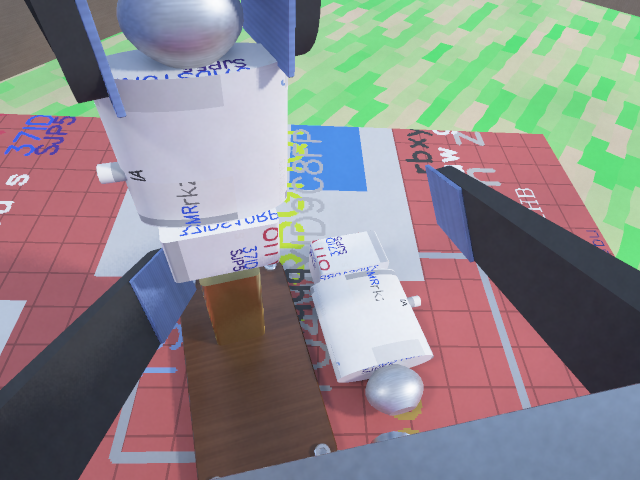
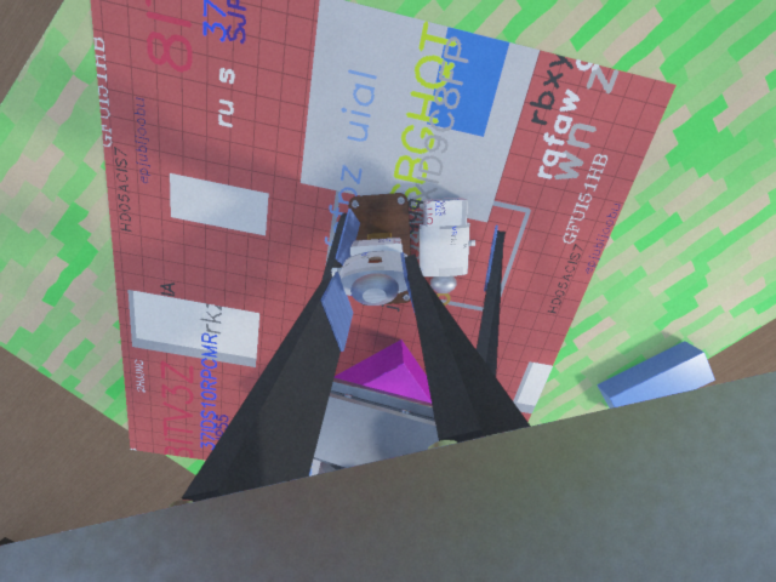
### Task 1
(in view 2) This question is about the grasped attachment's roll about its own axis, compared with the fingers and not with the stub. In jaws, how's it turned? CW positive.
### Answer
+12°
